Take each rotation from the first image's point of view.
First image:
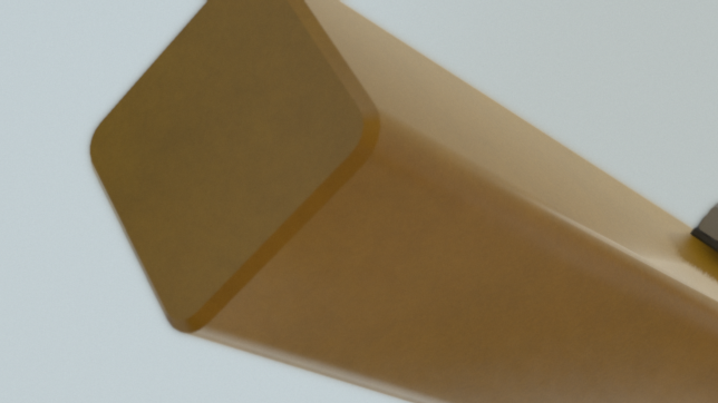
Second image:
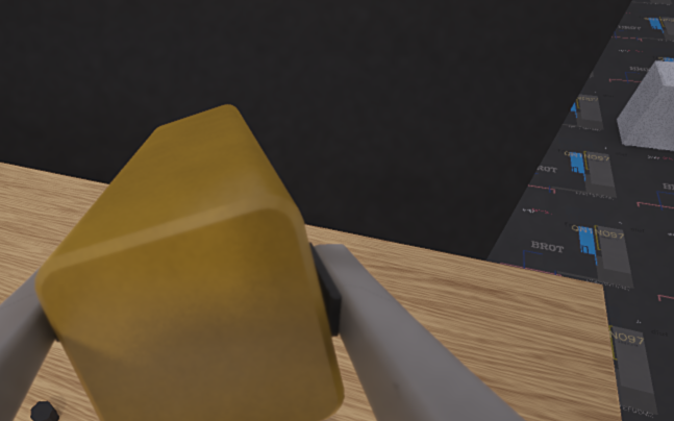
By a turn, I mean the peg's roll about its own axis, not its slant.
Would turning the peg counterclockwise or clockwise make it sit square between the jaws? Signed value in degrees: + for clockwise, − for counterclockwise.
-16
